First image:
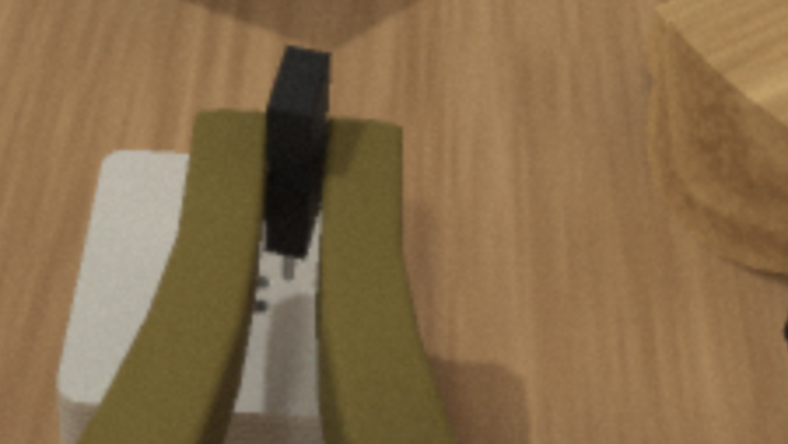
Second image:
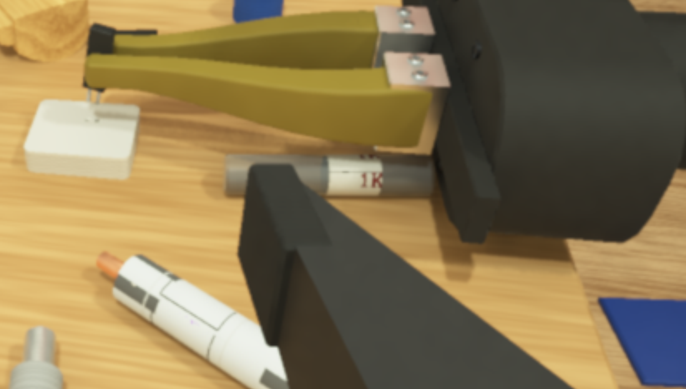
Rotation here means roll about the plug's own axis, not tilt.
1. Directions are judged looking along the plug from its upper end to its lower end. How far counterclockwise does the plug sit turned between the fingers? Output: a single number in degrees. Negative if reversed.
-10
